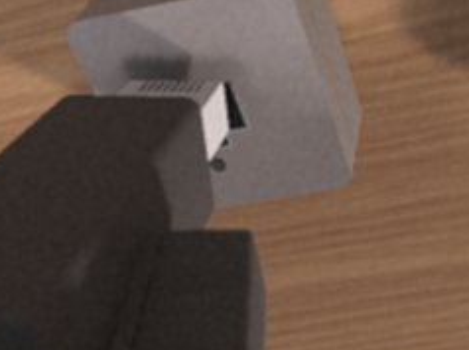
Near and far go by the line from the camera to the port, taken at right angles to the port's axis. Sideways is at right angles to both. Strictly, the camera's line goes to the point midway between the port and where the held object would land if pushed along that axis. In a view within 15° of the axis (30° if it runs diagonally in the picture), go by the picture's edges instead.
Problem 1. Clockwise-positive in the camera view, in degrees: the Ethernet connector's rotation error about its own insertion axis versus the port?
12°
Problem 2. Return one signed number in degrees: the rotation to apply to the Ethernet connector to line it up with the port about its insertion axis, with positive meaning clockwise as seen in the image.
-12
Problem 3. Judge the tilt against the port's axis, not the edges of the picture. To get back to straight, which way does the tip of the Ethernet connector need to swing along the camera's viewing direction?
Toward the camera
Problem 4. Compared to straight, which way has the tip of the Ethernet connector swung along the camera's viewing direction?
Away from the camera
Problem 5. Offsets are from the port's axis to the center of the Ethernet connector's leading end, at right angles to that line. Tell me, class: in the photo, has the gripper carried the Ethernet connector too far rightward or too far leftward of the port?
It has carried it too far leftward.
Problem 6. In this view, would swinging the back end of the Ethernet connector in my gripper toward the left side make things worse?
Yes
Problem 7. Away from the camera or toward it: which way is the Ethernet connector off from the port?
toward
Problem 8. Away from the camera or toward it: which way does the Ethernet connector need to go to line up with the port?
away
